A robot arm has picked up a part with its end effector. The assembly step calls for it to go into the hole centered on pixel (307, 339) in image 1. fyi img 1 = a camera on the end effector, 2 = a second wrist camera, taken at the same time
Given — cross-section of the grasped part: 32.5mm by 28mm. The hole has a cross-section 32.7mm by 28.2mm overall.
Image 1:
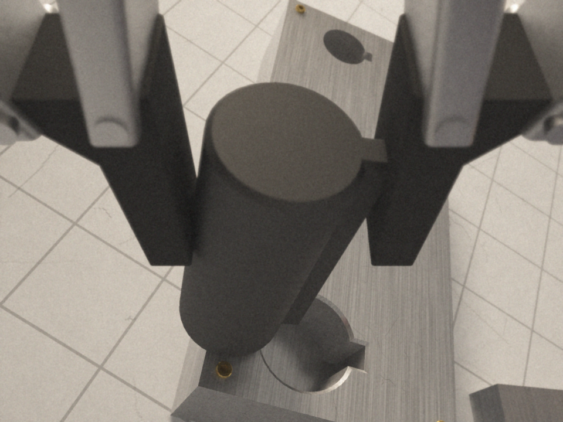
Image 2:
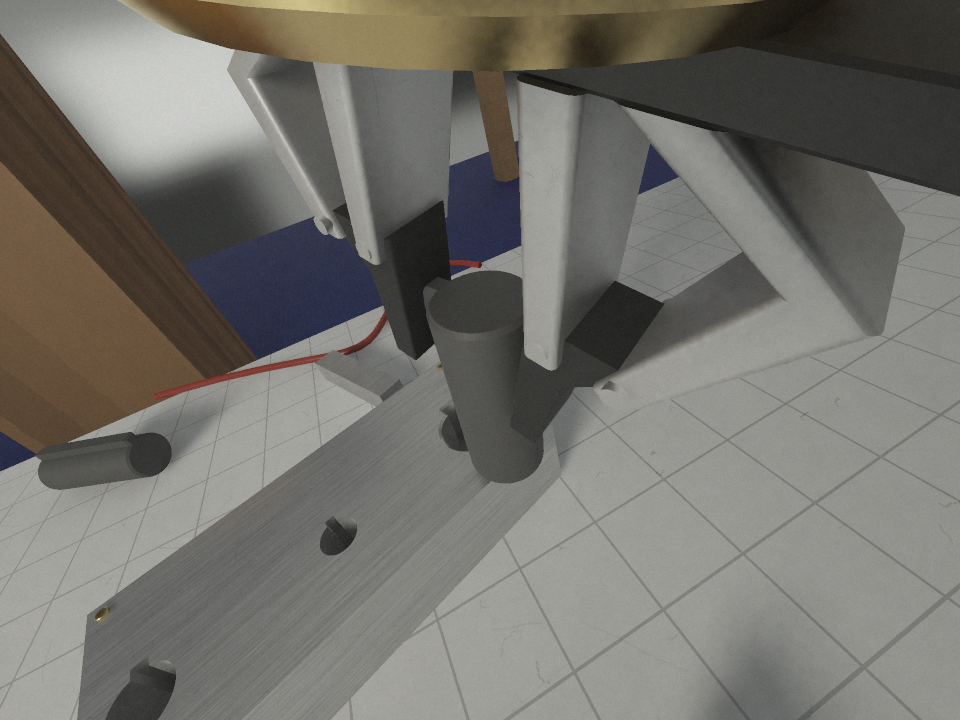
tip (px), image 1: (231, 308)
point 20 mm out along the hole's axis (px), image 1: (338, 315)
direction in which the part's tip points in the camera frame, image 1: [-0.21, 0.54, 0.81]
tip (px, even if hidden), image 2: (506, 450)
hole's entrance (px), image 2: (472, 422)
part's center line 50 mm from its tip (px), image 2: (490, 359)
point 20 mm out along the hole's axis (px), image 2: (459, 389)
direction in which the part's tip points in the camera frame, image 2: [0.14, 0.70, 0.70]
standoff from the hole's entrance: 2.1 mm
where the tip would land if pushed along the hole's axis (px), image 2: (507, 453)
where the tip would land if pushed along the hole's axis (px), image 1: (228, 310)
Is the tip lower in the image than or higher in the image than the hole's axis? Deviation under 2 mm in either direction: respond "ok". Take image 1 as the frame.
higher
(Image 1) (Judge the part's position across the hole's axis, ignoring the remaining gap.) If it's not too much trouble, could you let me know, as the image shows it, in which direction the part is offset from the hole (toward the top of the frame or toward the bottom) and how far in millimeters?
Toward the top of the frame, 5.4 mm
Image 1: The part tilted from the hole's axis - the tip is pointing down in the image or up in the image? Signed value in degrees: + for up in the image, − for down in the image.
-1
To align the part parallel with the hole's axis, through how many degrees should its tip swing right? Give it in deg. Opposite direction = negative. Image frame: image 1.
-9
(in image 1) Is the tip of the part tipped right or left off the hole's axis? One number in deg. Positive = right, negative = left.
9
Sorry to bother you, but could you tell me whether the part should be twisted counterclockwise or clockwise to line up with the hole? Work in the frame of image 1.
Clockwise
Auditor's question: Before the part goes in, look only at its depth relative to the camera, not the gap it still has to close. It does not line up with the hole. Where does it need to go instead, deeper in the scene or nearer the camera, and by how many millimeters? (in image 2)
Deeper in the scene, 22.1 mm
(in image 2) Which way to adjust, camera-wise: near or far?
Far.
